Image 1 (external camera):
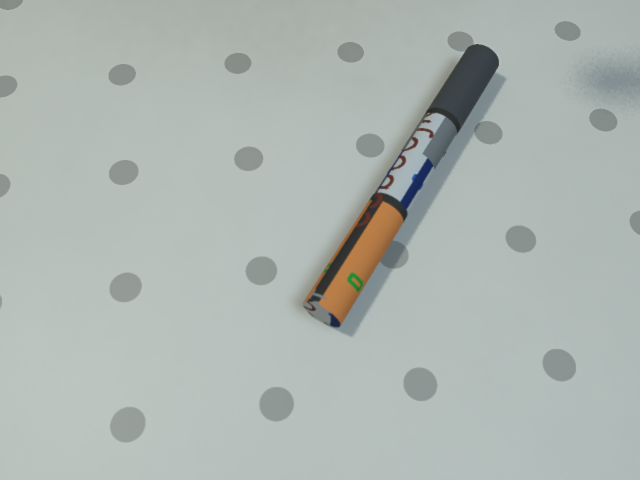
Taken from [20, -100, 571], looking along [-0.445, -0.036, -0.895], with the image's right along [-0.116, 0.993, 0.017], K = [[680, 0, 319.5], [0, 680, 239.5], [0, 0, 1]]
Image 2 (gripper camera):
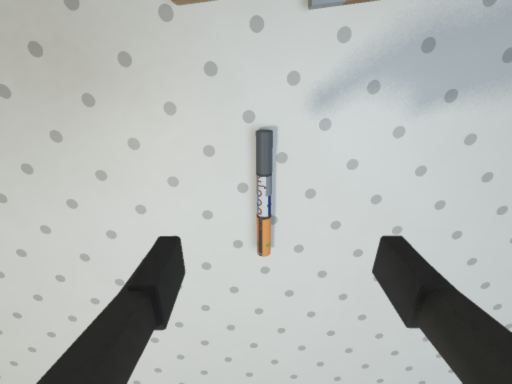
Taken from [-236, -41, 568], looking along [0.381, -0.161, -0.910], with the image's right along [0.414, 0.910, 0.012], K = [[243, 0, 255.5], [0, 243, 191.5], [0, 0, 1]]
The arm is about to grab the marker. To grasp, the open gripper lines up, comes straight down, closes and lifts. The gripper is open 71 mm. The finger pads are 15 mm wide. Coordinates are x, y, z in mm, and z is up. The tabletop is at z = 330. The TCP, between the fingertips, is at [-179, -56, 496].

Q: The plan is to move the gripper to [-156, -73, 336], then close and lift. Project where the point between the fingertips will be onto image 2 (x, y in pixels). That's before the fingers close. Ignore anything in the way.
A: [256, 174]

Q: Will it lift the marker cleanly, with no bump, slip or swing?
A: Yes

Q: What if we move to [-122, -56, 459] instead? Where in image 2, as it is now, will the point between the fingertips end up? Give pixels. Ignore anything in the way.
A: [309, 285]

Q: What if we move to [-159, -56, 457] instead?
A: [286, 235]

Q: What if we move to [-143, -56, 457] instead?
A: [297, 257]

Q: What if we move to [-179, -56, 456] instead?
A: [271, 205]

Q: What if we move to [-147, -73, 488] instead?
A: [269, 307]

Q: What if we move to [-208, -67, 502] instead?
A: [212, 210]

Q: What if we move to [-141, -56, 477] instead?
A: [304, 285]

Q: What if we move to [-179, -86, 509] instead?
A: [200, 309]
